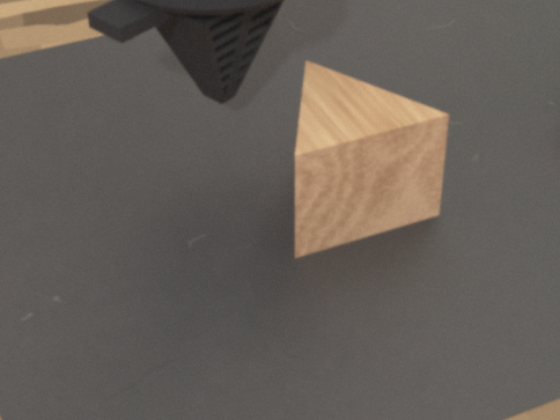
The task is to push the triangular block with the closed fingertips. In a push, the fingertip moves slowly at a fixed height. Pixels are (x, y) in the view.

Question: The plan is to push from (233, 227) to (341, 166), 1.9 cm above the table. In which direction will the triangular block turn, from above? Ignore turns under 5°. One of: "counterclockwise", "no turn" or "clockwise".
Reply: counterclockwise
